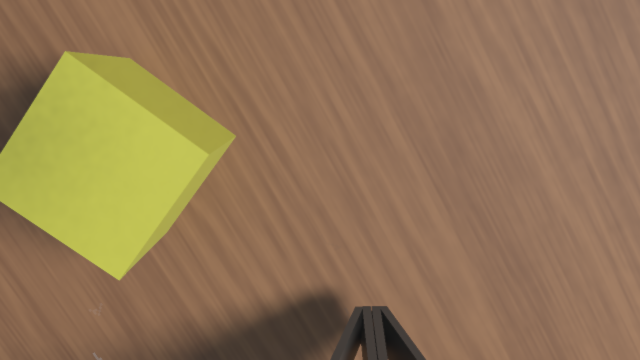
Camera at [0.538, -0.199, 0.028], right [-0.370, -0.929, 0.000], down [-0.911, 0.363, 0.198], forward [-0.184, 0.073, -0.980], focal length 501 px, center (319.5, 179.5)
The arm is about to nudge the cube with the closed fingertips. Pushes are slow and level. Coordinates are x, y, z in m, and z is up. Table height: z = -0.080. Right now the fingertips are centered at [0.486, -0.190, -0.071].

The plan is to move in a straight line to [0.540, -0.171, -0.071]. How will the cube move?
It slides, and turns counterclockwise by about 25° (seen from above).
